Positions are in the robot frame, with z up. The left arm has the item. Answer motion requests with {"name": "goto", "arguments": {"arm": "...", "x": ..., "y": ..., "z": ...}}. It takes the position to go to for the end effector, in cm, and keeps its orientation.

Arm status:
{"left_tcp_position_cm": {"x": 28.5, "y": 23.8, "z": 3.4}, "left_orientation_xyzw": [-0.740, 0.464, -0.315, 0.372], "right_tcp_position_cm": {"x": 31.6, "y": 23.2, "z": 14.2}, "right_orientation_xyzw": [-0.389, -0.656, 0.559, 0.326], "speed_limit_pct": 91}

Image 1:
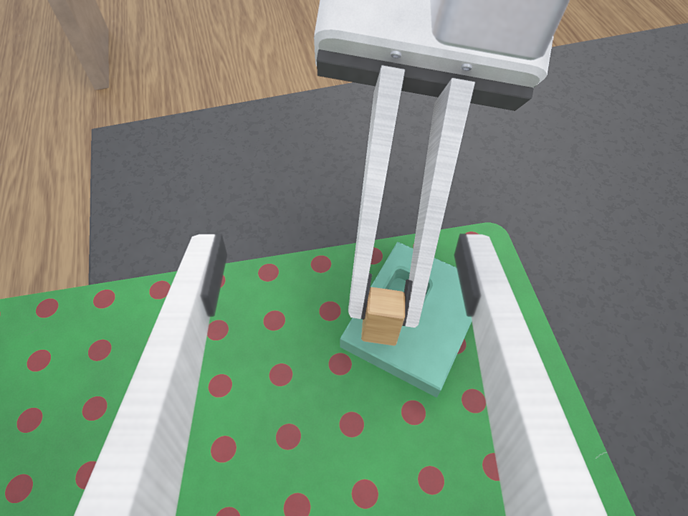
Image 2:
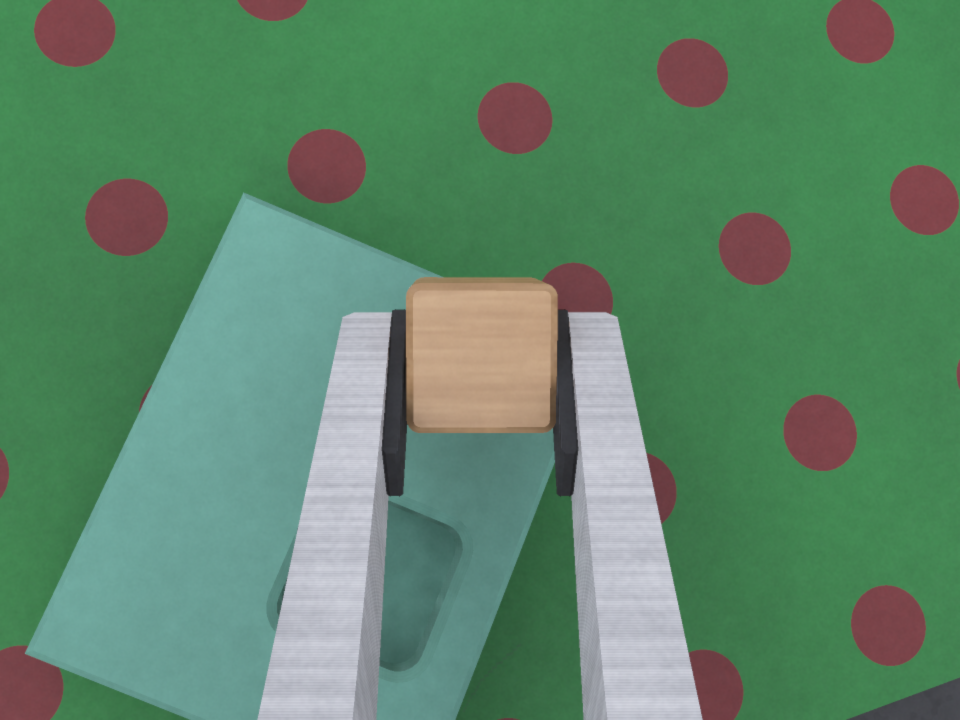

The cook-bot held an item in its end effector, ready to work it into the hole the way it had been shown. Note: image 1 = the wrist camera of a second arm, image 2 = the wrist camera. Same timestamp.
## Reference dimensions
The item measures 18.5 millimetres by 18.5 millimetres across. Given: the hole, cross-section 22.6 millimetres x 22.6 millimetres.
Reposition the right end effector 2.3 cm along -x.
{"name": "goto", "arguments": {"arm": "right", "x": 29.3, "y": 23.2, "z": 14.2}}
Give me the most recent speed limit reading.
91%
